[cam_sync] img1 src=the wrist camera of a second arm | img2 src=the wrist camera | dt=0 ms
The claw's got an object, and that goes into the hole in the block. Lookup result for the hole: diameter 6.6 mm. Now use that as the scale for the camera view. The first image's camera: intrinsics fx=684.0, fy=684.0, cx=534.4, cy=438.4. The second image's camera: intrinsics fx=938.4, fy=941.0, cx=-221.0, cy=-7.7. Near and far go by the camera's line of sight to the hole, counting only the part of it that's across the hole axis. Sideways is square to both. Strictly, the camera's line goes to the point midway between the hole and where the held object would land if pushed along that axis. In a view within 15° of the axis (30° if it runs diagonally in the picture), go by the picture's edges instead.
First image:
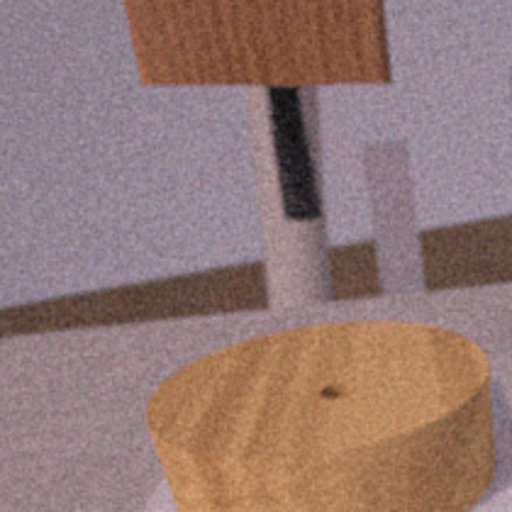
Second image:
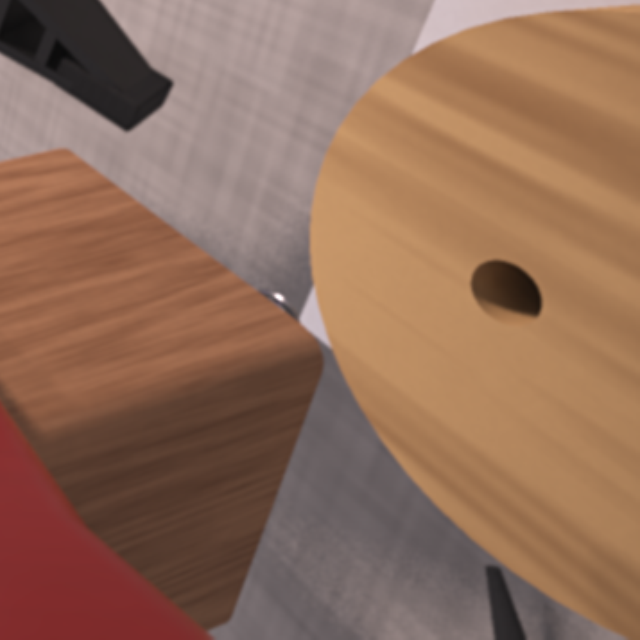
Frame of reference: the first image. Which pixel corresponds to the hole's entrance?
(338, 390)

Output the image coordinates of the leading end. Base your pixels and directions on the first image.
(303, 218)

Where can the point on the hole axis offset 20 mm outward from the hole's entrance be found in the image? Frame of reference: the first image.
(316, 277)

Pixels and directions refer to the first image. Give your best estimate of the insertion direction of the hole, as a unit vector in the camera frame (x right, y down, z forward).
[0.04, 0.87, 0.49]

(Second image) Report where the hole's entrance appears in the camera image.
(505, 292)

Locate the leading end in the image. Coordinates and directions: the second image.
(275, 321)

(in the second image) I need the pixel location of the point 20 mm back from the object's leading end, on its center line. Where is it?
(114, 372)

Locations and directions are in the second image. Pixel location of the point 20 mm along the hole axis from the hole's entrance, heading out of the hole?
(383, 328)

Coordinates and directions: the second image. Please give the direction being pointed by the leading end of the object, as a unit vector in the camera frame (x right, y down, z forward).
[0.91, -0.08, 0.41]

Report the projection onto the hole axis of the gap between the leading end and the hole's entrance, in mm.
29.9 mm

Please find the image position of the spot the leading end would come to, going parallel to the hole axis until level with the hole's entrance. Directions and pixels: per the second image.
(465, 270)

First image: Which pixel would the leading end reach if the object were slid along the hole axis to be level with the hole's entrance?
(338, 400)

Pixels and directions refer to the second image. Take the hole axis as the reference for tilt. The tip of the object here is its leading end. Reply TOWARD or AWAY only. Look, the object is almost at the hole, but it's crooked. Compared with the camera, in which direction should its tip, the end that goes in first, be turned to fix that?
AWAY

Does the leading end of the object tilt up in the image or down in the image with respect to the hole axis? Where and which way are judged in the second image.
Up

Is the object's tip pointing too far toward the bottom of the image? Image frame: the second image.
No

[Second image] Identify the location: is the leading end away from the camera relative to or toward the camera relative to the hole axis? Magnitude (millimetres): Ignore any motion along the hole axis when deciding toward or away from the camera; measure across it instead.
Away, 2.6 mm

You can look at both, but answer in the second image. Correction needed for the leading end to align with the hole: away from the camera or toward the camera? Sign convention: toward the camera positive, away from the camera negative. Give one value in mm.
+2.6
